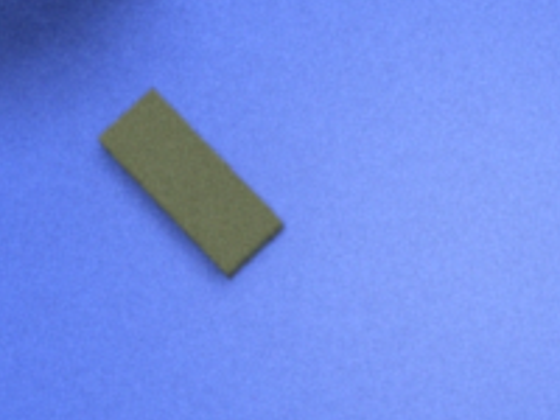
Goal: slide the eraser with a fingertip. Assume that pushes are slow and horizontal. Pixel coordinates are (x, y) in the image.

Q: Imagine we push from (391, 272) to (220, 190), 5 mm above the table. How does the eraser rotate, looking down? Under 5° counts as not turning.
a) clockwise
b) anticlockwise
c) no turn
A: c
